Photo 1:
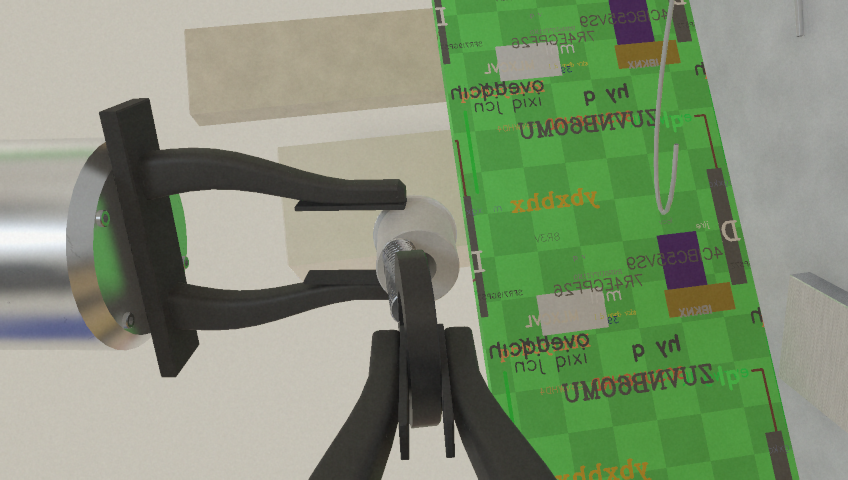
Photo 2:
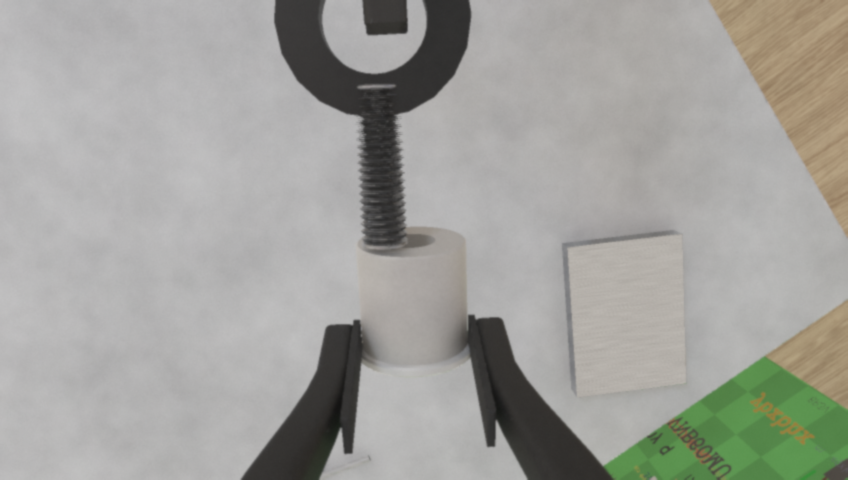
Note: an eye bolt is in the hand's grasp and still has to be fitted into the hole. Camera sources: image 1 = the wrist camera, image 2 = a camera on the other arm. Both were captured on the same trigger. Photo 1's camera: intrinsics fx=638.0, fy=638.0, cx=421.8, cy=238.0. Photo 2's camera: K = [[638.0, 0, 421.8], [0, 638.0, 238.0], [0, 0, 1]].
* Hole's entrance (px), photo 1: [417, 268]
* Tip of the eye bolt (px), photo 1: [399, 252]
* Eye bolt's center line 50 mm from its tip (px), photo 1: [418, 347]
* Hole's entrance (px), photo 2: [410, 240]
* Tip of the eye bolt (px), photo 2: [384, 244]
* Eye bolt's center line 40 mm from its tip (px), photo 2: [375, 49]
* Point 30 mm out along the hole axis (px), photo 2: [404, 102]
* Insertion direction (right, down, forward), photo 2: [0.04, 0.96, 0.28]
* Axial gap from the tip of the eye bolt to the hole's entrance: 0.8 mm
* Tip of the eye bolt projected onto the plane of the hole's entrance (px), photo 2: [385, 248]
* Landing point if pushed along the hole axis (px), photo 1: [399, 251]
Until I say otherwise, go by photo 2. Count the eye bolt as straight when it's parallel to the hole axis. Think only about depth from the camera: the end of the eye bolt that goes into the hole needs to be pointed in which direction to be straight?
Away from the camera
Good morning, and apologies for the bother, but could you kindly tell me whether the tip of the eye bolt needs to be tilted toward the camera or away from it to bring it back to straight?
Away
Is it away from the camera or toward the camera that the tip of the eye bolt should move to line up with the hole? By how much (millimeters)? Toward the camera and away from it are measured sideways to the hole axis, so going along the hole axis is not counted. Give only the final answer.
Away, 5.1 mm
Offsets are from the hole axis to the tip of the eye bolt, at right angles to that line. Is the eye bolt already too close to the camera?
Yes
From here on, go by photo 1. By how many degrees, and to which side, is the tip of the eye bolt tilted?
4° to the left
